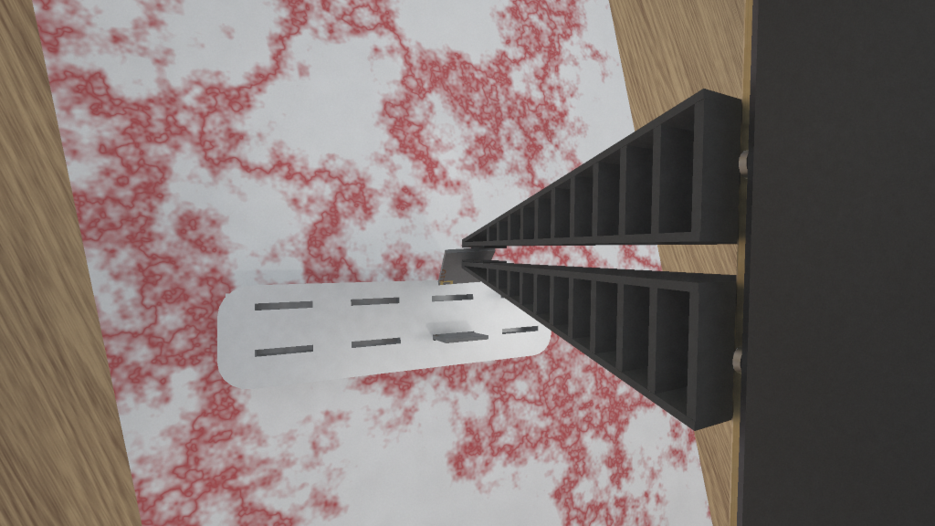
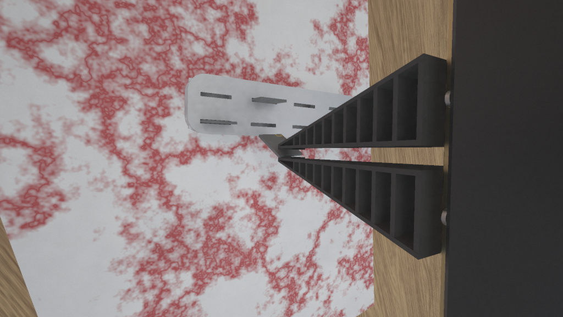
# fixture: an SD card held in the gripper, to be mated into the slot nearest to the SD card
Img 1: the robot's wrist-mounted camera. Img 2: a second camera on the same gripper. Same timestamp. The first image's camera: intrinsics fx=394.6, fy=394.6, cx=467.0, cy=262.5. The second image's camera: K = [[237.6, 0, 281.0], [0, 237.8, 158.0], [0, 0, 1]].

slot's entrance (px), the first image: x=452, y=297
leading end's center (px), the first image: x=460, y=281
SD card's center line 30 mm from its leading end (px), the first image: x=469, y=252
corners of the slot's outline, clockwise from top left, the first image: x=431, y=295, x=473, y=293, x=473, y=299, x=431, y=301
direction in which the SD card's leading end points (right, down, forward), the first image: [-0.17, 0.51, 0.85]
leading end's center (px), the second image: x=270, y=135
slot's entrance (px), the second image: x=263, y=124
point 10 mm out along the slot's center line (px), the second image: x=268, y=125
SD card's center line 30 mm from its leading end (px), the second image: x=289, y=154
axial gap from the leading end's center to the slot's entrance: 13.3 mm
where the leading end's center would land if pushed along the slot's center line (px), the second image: x=263, y=134
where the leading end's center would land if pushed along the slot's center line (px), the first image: x=451, y=282
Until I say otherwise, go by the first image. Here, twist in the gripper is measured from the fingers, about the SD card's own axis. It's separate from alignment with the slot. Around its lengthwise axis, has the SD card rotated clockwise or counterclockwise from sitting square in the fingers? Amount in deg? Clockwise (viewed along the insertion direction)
counterclockwise, 4°
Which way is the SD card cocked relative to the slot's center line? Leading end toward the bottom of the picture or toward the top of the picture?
down
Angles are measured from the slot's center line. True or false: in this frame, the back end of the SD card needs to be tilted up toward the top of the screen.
False
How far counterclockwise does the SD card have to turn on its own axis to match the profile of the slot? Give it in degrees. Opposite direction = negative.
0
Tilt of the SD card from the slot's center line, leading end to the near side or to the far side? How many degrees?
far side, 12°
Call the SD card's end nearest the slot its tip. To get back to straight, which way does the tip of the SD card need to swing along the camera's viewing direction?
Toward the camera
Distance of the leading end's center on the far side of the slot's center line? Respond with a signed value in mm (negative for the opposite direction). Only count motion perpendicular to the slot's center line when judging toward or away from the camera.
-0.7
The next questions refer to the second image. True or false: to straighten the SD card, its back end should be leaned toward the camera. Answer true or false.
true
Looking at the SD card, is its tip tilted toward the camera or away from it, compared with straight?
toward
